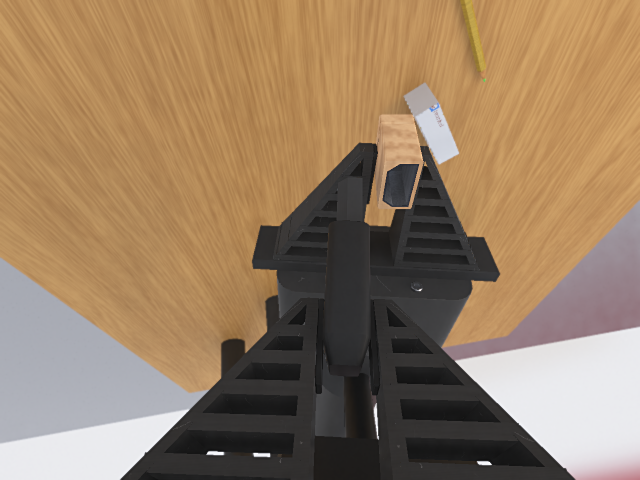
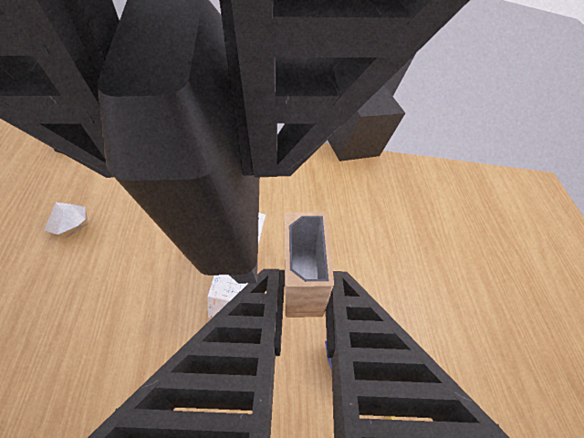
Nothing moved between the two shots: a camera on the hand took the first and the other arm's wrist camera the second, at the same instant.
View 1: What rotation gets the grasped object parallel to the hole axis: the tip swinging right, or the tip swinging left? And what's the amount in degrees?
left, 3 deg

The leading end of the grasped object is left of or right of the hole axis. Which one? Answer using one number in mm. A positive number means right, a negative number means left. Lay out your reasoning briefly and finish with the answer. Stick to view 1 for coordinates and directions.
Tip at [349, 194], hole at [398, 186]
Gap along the axis ≈ 1.7 mm
Pushed straight in, it lands at [349, 190]
Its miss has a component of 50.0 px left
Scale that way ≈ 3.24 px/mm
Offset = 50.0 / 3.24 = 15.4 mm
Answer: -15.4

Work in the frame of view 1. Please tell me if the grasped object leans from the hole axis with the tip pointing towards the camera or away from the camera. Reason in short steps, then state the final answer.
If it were straight, the grasped object would be seen about 45° from end-on
It's seen about 53° from end-on
Its tail end leans 53 - 45 = 8° away from the camera, so its tip points towards the camera
Answer: towards

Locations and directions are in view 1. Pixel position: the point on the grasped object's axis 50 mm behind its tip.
[345, 359]

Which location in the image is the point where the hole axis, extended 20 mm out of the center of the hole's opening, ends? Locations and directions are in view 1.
[406, 237]

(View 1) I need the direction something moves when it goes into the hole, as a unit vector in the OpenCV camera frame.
[0.03, -0.80, 0.60]

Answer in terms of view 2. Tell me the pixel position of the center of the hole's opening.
[307, 246]

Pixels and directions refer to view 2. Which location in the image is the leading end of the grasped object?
[243, 249]

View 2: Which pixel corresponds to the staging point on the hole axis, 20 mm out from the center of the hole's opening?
[313, 195]

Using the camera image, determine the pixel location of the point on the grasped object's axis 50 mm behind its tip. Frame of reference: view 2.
[166, 60]

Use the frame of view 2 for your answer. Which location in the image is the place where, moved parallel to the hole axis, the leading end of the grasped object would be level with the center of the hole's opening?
[244, 253]
